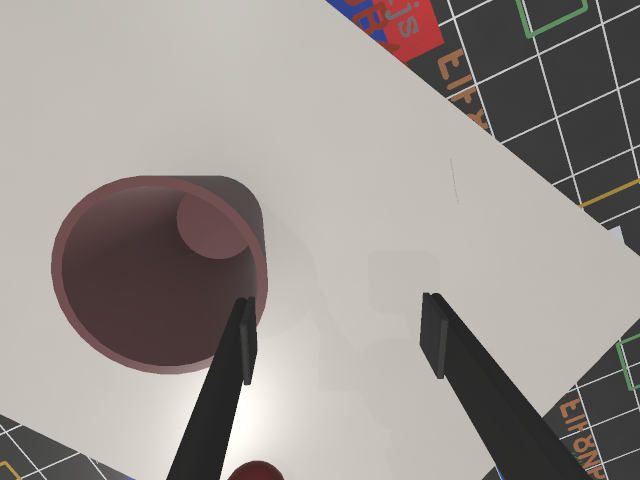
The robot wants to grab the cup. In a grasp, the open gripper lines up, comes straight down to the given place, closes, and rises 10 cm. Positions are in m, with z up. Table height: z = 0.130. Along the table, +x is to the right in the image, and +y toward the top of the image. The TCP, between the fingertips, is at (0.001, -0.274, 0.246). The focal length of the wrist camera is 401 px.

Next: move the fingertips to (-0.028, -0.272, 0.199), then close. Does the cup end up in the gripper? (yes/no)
yes
